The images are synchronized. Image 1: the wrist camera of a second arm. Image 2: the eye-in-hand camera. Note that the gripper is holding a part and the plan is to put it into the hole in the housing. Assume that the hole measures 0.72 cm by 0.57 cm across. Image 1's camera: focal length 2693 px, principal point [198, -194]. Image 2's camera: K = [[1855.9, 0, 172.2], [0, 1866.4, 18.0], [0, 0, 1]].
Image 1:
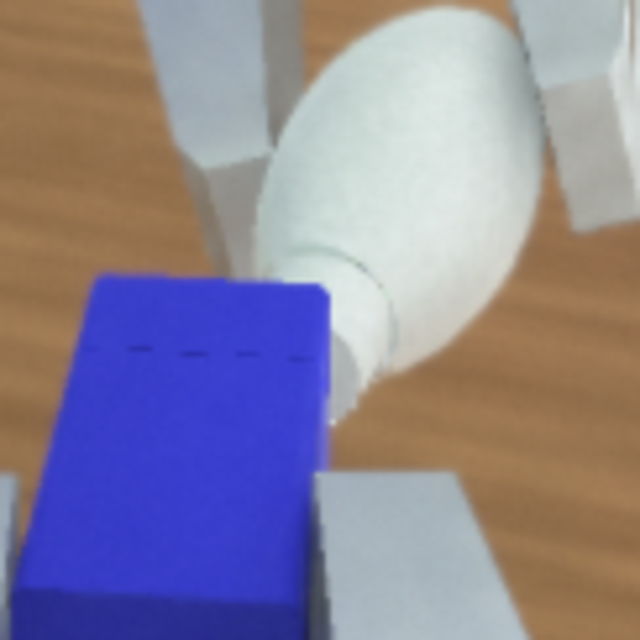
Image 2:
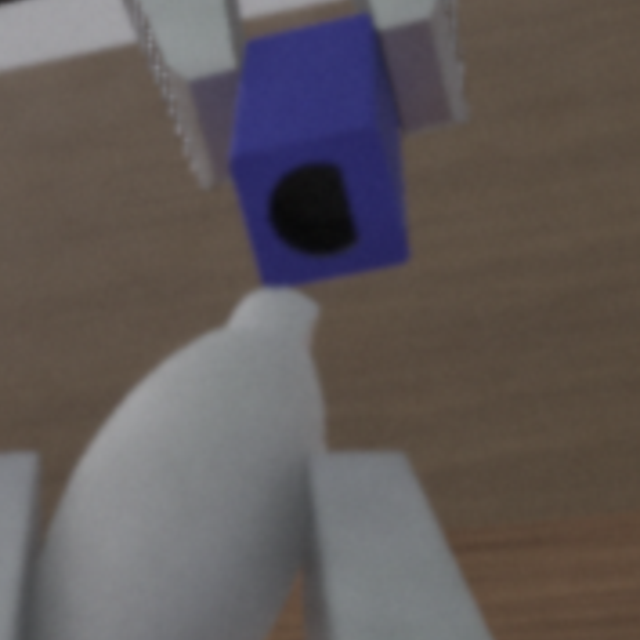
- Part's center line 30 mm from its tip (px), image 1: [444, 117]
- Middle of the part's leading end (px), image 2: [283, 331]
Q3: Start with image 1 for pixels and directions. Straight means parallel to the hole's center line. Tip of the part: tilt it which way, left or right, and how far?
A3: 13.7° to the right
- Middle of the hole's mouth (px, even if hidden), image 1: [210, 384]
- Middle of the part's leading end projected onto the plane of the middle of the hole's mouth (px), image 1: [283, 467]
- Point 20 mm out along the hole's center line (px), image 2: [316, 351]
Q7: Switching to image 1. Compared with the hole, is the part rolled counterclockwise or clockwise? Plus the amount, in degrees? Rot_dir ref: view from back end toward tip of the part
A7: Clockwise, 25.2 degrees
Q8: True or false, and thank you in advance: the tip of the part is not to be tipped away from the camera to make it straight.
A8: True
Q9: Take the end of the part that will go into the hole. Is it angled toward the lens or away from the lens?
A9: Away from the lens
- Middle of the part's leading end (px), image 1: [294, 369]
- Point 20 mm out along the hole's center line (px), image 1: [243, 187]
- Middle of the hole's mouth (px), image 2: [319, 210]
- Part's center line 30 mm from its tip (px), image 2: [135, 623]
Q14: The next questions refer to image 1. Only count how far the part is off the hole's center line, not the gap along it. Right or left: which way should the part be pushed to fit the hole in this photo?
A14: It should be pushed to the left.
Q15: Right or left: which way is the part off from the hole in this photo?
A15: It's off to the right.
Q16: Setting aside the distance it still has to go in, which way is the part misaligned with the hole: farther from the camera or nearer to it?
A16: Farther
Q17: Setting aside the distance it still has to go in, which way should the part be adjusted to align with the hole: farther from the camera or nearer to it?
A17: Nearer
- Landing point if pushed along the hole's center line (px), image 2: [287, 271]
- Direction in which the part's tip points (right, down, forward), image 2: [0.31, -0.36, 0.88]
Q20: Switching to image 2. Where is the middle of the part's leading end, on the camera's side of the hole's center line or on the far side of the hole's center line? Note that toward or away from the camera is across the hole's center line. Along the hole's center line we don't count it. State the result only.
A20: Far side
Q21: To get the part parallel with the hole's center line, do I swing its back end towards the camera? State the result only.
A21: Yes
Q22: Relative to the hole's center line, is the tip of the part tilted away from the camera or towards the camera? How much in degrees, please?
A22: Towards, 3.4 degrees
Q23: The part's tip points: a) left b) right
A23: b
